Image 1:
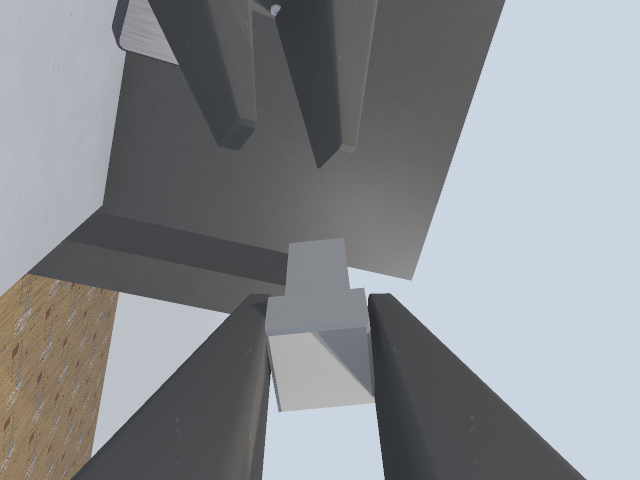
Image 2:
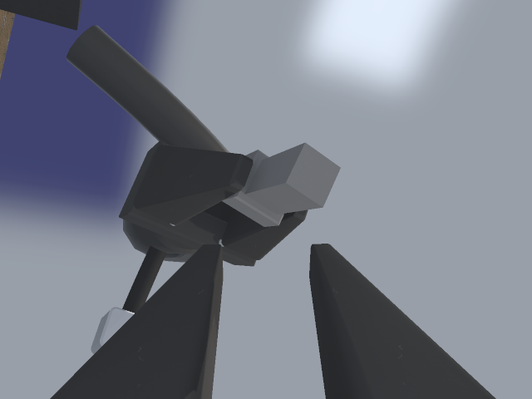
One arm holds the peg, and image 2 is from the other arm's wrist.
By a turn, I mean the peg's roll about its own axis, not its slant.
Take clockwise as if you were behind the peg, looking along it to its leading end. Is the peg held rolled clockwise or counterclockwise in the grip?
Counterclockwise
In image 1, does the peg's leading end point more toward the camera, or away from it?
Away
